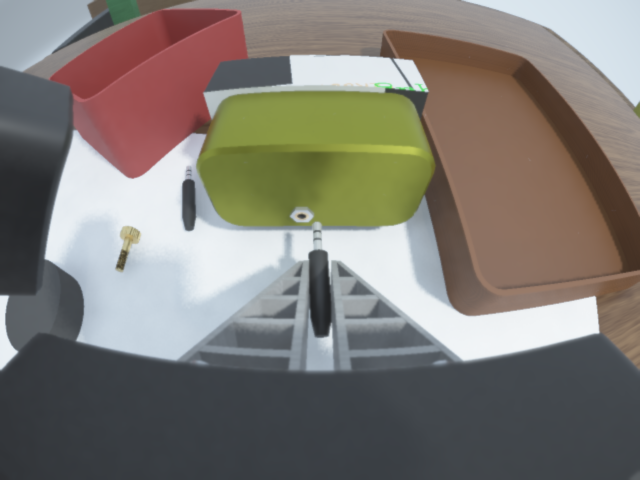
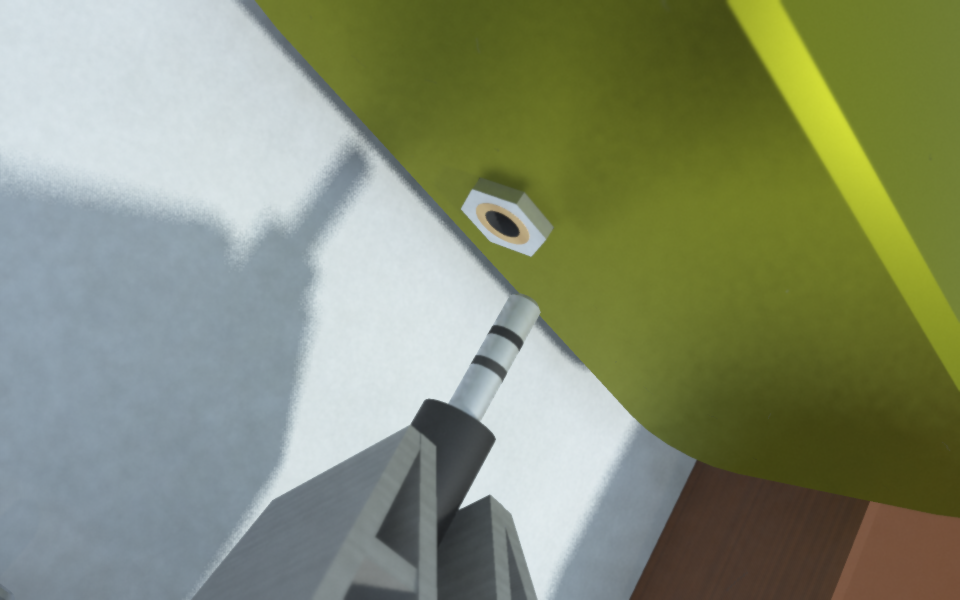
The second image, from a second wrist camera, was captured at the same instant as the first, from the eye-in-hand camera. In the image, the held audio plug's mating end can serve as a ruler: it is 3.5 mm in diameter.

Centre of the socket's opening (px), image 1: (301, 216)
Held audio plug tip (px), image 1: (316, 223)
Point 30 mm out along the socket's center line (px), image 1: (299, 283)
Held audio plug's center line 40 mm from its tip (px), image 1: (321, 320)
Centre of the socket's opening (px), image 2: (502, 223)
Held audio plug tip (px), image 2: (526, 300)
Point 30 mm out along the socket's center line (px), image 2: (331, 481)
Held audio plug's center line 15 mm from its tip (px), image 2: (454, 430)
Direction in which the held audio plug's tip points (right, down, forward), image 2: [0.47, -0.80, 0.36]
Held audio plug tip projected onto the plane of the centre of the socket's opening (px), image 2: (549, 265)
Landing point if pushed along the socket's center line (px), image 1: (316, 214)

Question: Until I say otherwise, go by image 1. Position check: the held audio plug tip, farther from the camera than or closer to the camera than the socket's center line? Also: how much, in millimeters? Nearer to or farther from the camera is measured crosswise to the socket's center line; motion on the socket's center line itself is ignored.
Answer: Closer, 1.9 mm

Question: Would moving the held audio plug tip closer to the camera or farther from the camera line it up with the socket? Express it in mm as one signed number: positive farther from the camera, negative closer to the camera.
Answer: 1.9

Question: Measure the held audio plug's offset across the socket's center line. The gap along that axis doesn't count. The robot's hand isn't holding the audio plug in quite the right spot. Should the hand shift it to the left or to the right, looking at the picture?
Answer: It should shift it to the left.

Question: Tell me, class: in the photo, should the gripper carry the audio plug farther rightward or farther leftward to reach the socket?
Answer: It should carry it farther leftward.

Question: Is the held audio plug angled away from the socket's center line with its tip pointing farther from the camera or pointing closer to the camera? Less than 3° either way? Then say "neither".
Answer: neither

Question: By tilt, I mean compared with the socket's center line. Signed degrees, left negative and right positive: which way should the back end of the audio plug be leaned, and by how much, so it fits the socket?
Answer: -2°
